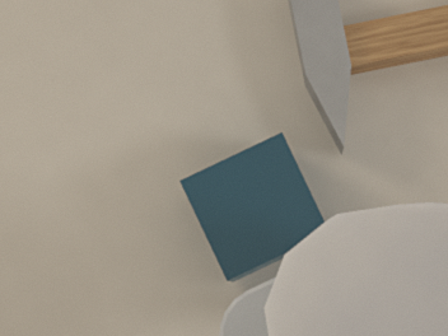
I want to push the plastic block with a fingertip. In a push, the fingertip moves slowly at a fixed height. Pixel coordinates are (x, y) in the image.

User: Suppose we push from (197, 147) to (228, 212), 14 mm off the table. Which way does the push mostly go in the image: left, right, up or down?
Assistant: down

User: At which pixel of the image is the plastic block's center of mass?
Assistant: (256, 210)

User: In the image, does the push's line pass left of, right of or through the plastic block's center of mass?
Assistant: Left of it

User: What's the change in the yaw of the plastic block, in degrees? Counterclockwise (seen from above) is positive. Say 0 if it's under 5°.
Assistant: 17
